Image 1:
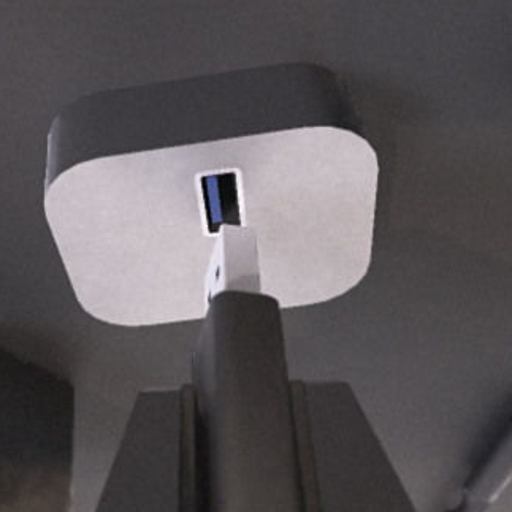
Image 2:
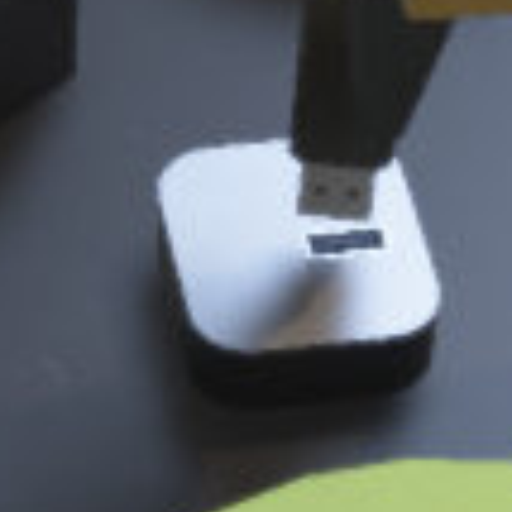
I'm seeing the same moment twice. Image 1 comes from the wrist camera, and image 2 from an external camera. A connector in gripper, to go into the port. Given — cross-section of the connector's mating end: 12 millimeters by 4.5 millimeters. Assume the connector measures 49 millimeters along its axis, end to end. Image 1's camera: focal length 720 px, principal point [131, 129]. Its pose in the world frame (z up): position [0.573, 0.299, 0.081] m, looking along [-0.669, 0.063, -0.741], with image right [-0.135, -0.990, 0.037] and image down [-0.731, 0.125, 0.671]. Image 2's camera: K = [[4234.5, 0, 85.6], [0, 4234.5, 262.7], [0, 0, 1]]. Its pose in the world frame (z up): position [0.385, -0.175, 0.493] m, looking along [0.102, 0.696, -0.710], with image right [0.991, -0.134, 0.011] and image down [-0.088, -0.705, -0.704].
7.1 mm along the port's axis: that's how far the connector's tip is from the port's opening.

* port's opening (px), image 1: [221, 203]
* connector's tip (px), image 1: [228, 254]
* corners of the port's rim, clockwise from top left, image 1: [199, 176], [235, 171], [241, 229], [208, 233]
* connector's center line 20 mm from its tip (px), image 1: [237, 390]
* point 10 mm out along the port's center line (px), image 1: [231, 261]
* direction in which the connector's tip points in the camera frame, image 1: [0.05, -0.64, 0.77]
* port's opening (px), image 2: [346, 241]
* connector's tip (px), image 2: [334, 211]
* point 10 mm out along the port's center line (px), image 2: [349, 197]
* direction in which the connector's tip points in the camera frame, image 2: [-0.05, 0.76, 0.64]
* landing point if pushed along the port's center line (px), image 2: [331, 242]
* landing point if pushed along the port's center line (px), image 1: [221, 214]

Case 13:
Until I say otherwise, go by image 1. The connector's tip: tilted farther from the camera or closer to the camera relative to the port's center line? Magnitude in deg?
3° farther

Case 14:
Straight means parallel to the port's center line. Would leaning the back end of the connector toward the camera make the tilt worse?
Yes

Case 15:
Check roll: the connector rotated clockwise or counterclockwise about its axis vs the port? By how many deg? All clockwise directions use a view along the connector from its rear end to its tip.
17° clockwise

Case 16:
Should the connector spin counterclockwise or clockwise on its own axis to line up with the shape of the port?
counterclockwise

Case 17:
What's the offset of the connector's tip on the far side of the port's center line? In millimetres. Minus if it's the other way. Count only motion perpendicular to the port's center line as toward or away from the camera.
2

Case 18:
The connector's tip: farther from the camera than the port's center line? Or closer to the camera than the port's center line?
farther

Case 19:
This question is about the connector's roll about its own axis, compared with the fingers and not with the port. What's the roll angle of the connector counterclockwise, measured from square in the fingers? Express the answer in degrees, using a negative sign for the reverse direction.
-17

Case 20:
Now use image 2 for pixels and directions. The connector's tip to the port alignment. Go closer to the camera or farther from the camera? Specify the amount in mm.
0 mm
